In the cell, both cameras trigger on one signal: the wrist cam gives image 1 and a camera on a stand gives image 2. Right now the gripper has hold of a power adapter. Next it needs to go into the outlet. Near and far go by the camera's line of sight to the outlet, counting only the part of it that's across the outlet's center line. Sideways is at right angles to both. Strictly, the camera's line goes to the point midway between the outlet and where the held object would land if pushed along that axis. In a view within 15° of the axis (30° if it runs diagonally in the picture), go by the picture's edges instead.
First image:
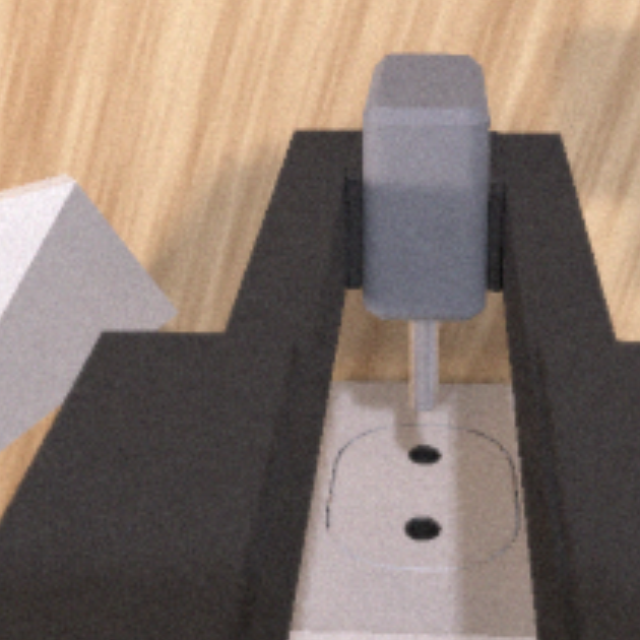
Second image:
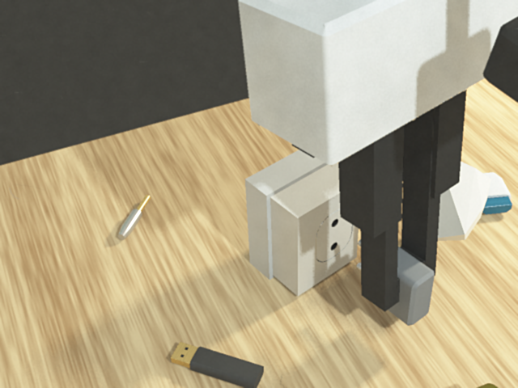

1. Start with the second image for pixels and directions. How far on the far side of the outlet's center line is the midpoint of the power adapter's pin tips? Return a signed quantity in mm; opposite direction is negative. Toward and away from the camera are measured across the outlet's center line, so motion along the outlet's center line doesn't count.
0.0
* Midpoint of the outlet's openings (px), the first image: (423, 489)
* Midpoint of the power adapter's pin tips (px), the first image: (424, 372)
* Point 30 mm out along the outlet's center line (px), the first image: (425, 316)
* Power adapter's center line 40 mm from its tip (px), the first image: (427, 128)
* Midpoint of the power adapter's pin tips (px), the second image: (359, 253)
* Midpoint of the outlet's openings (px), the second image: (334, 234)
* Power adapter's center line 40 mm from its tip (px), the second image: (412, 292)
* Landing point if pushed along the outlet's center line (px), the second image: (334, 234)
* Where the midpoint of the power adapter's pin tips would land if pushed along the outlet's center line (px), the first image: (423, 489)
